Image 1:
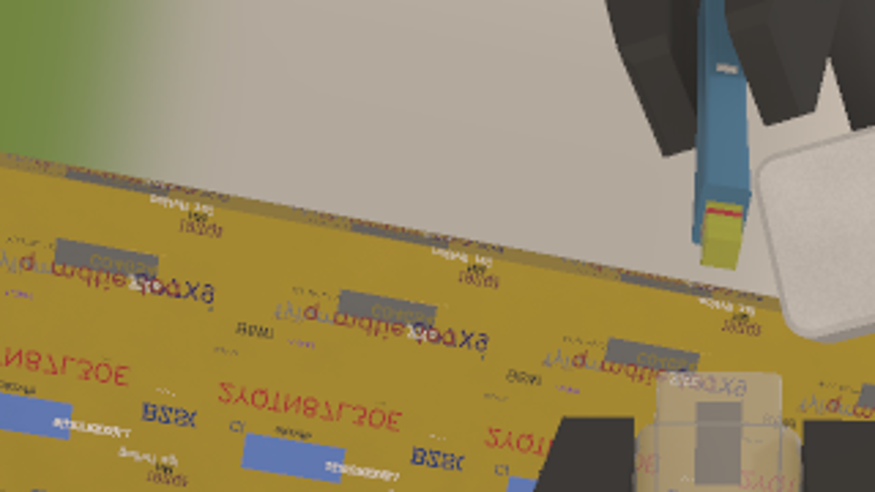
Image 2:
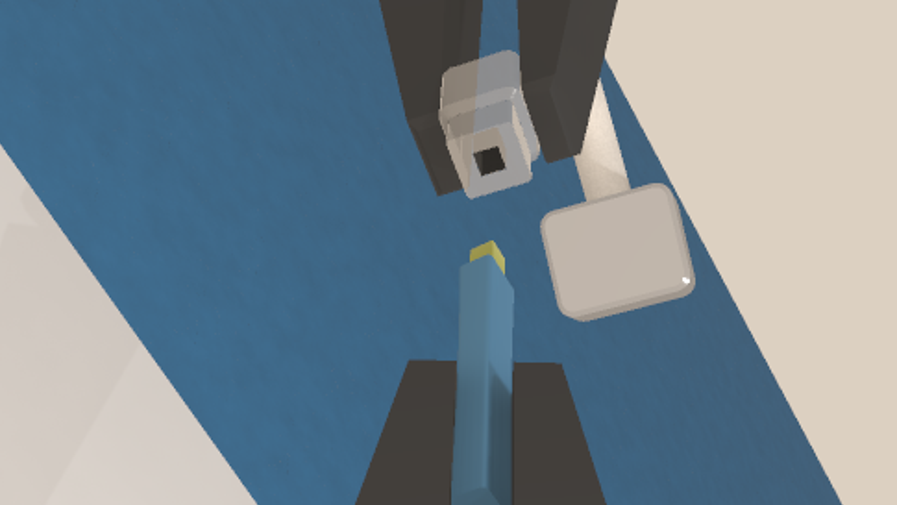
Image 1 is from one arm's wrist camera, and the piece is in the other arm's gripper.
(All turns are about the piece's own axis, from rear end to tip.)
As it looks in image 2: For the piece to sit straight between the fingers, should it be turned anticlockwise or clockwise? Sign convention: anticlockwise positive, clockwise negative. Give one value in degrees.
-29
